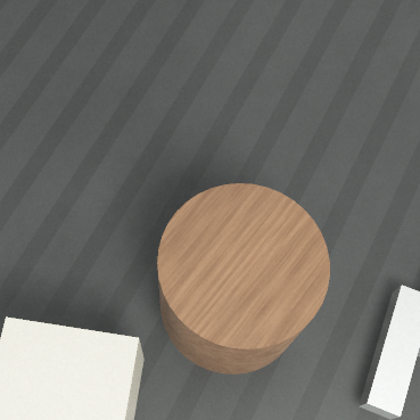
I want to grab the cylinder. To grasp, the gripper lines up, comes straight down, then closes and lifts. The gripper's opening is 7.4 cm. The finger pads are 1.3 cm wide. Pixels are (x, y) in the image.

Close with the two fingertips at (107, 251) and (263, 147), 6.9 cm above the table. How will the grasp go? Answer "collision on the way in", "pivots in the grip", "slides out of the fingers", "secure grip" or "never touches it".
never touches it
